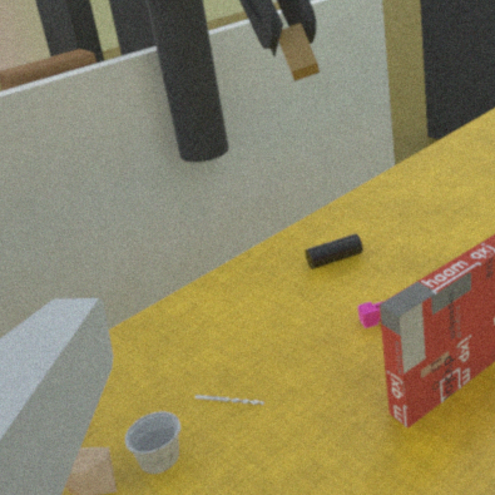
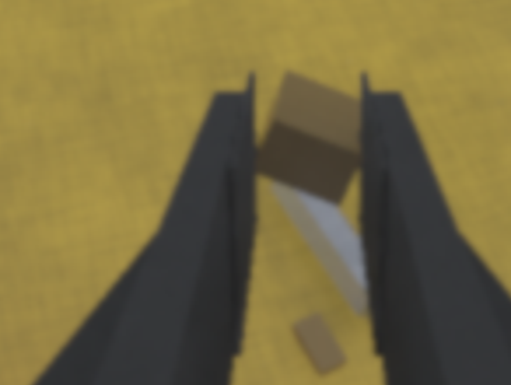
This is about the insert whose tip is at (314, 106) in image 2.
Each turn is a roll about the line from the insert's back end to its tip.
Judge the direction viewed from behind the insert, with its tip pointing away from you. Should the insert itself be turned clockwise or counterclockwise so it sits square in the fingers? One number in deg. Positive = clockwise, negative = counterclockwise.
-23
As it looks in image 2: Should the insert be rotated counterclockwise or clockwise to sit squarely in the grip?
Counterclockwise
